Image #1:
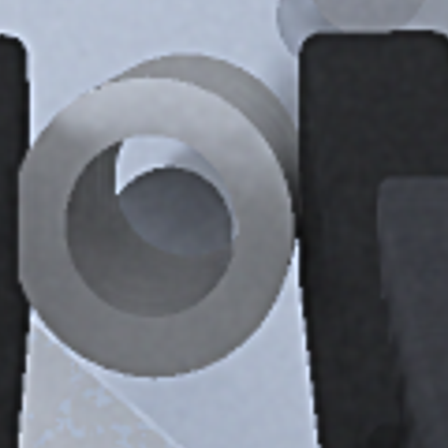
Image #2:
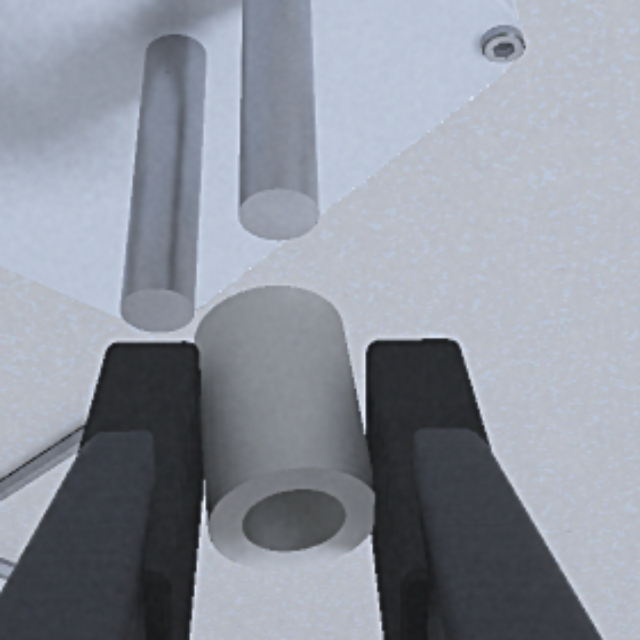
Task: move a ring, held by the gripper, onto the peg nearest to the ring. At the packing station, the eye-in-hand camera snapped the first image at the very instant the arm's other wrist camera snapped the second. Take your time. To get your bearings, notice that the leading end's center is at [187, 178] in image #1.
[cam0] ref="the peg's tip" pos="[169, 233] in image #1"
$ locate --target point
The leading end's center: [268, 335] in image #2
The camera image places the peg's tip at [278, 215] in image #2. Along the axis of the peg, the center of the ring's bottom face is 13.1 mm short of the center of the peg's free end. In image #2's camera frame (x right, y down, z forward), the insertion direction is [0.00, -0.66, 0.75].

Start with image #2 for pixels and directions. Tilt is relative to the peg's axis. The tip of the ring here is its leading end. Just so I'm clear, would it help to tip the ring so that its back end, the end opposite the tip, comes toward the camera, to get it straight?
No
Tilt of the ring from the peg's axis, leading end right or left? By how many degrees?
Left, 6°
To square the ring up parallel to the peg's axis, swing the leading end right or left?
Right
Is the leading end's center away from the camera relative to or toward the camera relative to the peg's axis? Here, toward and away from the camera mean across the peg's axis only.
Away
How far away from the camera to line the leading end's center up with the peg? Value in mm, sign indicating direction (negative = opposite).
-4
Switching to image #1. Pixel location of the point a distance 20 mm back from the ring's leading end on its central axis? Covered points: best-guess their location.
[153, 221]
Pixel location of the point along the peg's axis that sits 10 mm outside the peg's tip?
[170, 237]
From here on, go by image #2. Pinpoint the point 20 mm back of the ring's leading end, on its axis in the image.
[291, 505]
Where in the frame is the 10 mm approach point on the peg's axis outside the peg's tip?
[279, 290]
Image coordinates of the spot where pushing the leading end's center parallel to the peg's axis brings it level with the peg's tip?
[268, 236]
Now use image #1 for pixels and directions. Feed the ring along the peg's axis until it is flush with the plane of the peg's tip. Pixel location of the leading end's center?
[185, 179]
